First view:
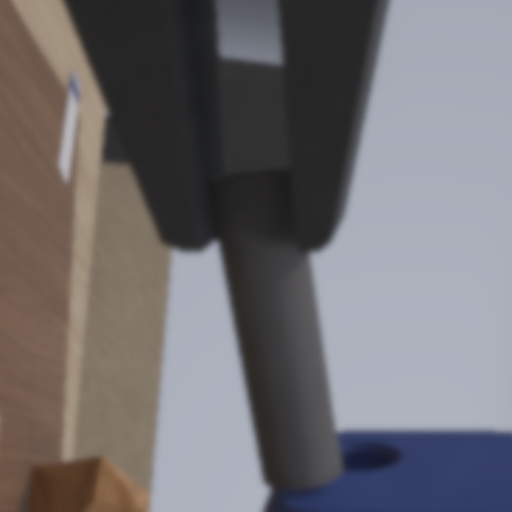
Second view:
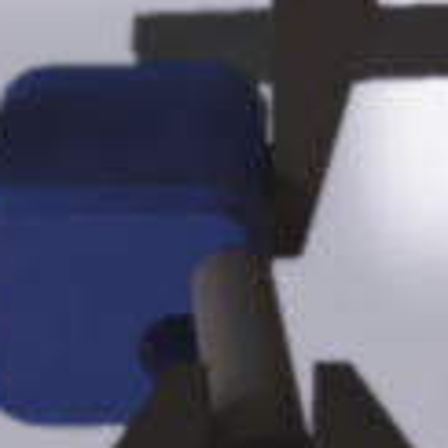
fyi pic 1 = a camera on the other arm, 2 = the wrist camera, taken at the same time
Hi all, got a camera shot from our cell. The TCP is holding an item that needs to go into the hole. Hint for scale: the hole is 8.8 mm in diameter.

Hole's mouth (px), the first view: [356, 456]
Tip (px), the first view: [302, 475]
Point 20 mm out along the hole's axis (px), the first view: [350, 271]
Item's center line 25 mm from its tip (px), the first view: [259, 220]
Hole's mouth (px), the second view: [187, 352]
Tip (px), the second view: [233, 285]
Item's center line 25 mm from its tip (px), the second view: [260, 442]
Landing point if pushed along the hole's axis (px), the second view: [233, 280]
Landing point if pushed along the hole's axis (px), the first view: [303, 483]
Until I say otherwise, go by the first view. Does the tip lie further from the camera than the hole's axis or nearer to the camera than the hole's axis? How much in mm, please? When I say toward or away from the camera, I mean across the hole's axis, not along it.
Nearer, 8.3 mm
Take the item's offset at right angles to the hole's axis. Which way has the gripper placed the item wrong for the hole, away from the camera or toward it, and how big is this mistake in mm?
Toward the camera, 8.3 mm.
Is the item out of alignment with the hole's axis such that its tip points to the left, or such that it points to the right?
Right
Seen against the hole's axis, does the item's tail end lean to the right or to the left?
Left
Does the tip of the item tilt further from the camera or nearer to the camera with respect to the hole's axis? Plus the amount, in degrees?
Nearer, 1 degree
